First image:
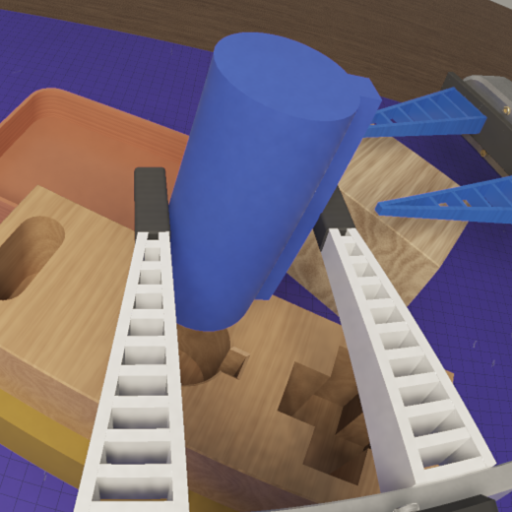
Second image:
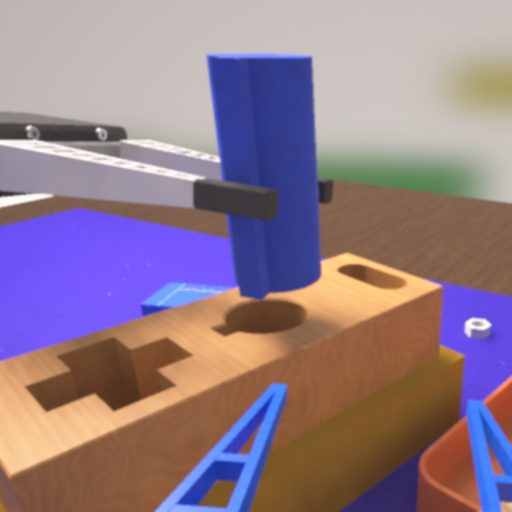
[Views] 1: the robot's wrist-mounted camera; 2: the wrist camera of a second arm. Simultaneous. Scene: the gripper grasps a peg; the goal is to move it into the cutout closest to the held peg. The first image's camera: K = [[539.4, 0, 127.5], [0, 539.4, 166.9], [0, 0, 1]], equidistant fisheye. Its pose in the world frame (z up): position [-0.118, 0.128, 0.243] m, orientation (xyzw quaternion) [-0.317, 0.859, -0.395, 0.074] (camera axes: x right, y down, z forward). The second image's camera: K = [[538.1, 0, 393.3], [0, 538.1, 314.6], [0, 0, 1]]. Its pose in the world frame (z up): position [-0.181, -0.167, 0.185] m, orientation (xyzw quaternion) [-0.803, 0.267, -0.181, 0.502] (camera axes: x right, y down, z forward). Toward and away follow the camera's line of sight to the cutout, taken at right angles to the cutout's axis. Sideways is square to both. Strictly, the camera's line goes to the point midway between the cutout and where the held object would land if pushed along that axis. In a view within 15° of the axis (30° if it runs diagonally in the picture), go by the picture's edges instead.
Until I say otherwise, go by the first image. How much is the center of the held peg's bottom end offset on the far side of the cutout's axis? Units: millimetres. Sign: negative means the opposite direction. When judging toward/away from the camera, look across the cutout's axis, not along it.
8.8

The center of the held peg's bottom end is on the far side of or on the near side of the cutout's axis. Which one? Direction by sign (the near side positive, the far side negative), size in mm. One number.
-8.8

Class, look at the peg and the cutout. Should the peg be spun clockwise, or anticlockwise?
clockwise

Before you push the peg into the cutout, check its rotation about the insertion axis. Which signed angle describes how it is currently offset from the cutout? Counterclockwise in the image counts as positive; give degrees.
+27°

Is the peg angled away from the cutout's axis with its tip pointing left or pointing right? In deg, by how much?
left, 2°

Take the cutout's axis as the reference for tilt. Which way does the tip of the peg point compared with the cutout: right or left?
Left

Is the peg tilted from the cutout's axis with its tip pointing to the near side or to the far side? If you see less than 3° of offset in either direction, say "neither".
neither
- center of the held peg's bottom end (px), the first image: [200, 284]
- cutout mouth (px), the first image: [181, 337]
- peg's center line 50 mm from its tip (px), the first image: [248, 172]
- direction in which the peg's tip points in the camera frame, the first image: [-0.16, 0.73, 0.67]
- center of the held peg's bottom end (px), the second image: [278, 274]
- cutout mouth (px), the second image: [266, 314]
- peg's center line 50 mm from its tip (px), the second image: [268, 149]
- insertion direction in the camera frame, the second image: [-0.02, 0.90, 0.43]
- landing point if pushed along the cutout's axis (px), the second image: [281, 319]
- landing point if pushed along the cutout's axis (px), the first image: [187, 316]

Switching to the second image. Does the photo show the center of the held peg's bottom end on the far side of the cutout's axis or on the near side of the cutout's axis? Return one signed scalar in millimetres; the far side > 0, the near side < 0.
-6.3

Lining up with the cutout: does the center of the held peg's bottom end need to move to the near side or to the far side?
far side
